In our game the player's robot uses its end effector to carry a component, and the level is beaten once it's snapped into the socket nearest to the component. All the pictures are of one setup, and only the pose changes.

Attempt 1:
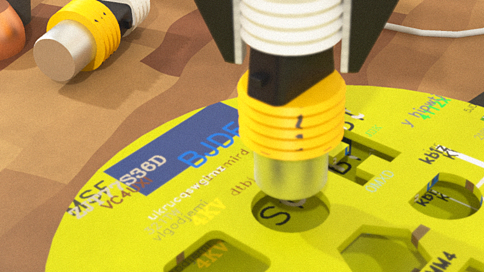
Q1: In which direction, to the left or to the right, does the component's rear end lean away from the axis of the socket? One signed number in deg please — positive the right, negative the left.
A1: 0
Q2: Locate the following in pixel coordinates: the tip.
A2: (290, 178)
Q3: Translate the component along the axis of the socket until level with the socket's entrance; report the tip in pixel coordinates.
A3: (290, 206)

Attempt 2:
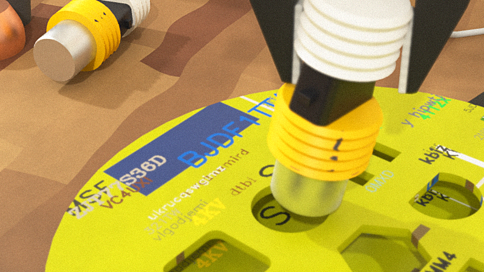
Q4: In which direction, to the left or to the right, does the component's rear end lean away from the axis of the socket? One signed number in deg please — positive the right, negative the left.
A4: +11
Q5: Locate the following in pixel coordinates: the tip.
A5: (305, 193)
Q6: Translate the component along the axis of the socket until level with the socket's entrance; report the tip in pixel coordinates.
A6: (305, 209)
